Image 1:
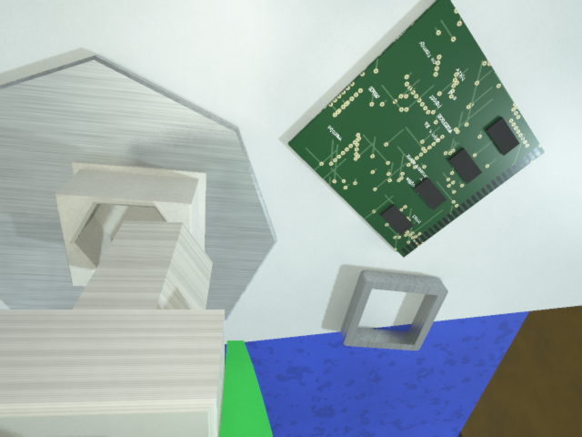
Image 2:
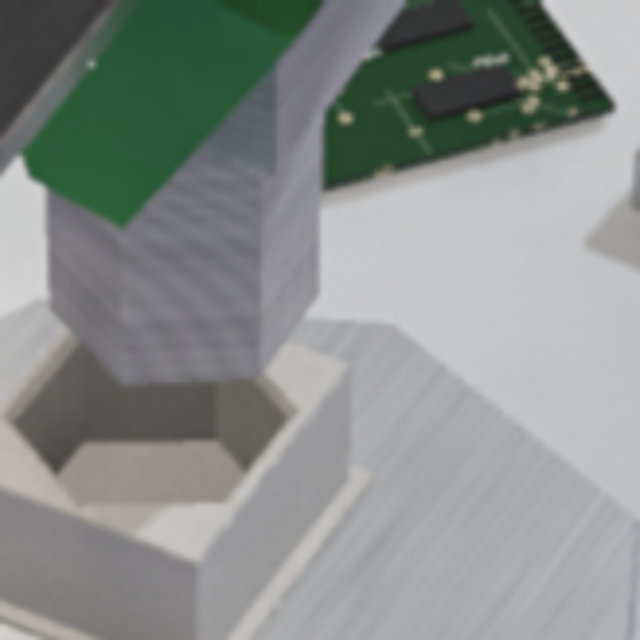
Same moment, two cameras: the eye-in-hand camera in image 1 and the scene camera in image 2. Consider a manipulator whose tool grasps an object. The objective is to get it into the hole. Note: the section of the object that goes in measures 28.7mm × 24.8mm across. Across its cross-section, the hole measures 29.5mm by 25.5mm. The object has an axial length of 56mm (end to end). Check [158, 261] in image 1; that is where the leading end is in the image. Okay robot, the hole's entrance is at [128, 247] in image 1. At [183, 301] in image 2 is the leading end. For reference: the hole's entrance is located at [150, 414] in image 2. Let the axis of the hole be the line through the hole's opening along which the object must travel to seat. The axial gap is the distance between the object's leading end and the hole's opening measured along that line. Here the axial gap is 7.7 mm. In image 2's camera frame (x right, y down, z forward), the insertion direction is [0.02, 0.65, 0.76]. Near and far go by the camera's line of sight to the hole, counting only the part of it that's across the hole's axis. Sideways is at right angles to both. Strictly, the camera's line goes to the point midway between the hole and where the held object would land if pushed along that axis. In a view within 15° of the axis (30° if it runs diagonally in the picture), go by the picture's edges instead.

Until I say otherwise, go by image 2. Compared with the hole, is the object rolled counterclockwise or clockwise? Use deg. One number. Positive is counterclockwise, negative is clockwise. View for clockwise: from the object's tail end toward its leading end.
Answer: 3
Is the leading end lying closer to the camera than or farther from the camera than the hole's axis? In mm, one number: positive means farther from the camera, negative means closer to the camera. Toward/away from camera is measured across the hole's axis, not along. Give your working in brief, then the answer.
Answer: Image 2: leading end at [183, 301], hole at [150, 414]
Image 1: leading end at [158, 261], hole at [128, 247]
Let g be the gap along the axis, d the offset away from image 2's camera, and s the offset to the right in image 2
s ≈ 3.6 mm
In image 2 it looks 11.8 mm out along the axis: 0.73 g + 0.68 d = 11.8
In image 1 it looks 0.6 mm out along the axis: 0.61 g - 0.64 d + 0.46 s = 0.6
Solving: g = 7.7 mm, d = 9.0 mm
=> 9.0
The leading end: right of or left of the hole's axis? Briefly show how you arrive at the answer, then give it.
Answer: Leading end at [183, 301], hole at [150, 414]
Gap along the axis ≈ 7.7 mm
Pushed straight in, it lands at [184, 356]
Its miss has a component of 34.2 px right
Scale that way ≈ 9.41 px/mm
Offset = 34.2 / 9.41 = 3.6 mm
=> Right
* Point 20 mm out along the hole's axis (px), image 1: [105, 294]
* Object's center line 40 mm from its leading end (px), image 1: [109, 396]
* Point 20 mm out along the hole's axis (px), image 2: [148, 270]
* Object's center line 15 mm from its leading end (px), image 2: [183, 191]
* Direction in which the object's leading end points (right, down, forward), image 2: [0.02, 0.65, 0.76]
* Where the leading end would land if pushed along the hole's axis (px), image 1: [163, 245]
